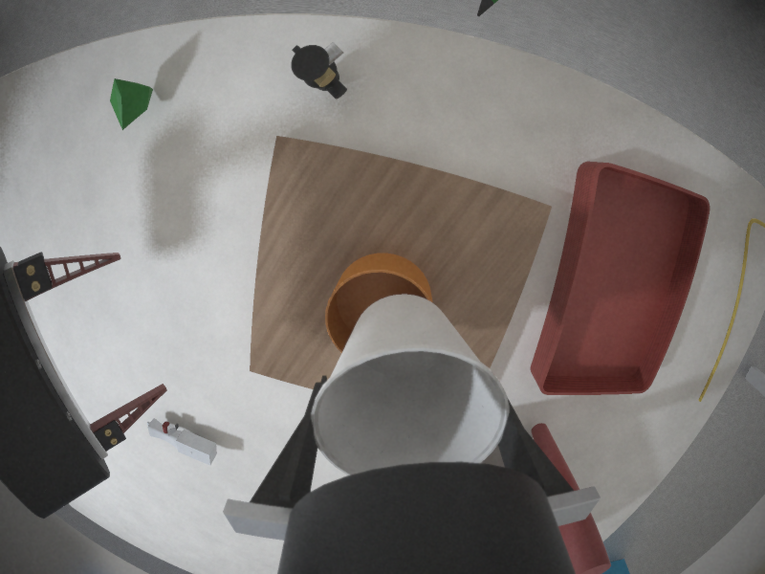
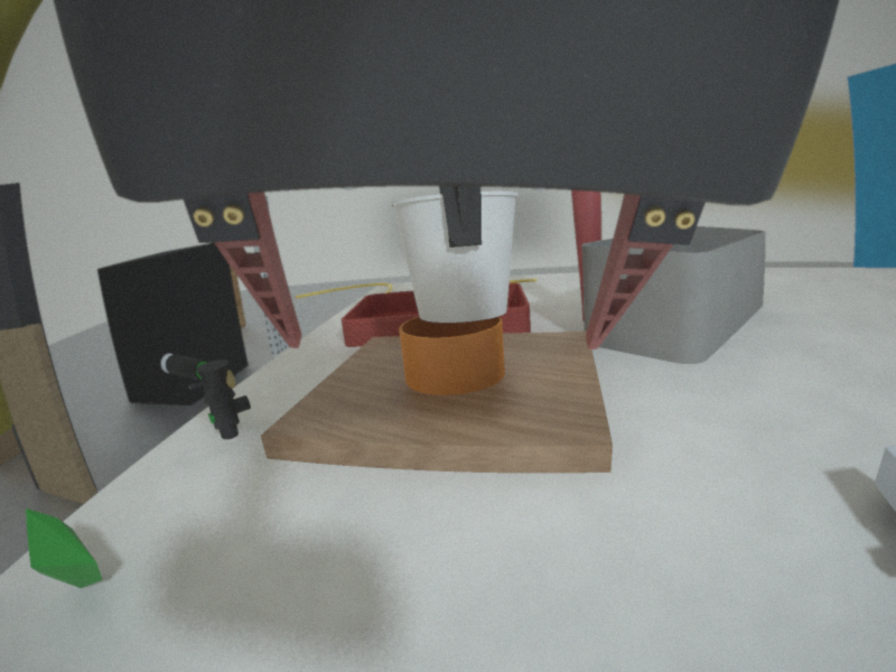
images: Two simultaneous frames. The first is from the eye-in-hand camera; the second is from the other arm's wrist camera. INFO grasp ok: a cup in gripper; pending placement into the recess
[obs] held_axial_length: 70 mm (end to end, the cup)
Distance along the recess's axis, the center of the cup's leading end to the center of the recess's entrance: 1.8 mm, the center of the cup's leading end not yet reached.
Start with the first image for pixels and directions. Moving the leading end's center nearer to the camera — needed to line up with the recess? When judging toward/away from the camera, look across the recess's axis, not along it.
yes
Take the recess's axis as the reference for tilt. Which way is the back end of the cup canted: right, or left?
It's canted right.
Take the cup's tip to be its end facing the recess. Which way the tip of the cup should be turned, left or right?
It should be turned to the right.
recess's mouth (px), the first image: x=379, y=322
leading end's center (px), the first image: x=402, y=338
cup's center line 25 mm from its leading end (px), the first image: x=404, y=365
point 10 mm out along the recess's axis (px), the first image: x=378, y=331
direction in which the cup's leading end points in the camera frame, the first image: [0.00, -0.37, 0.93]
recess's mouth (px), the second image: x=450, y=322
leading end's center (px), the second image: x=463, y=313
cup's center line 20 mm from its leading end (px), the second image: x=460, y=280
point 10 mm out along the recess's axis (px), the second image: x=448, y=306
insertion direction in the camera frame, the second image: [0.09, 0.96, 0.28]
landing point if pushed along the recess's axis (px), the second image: x=463, y=316
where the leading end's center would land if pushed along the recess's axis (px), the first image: x=402, y=337
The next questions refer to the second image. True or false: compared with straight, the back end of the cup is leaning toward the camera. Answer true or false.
false
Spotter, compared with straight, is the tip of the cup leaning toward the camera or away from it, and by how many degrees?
Toward the camera, 4°
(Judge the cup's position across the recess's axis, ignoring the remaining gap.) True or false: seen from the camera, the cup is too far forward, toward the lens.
False
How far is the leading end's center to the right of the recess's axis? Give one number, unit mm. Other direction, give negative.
+8.1
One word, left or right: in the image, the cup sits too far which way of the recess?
right
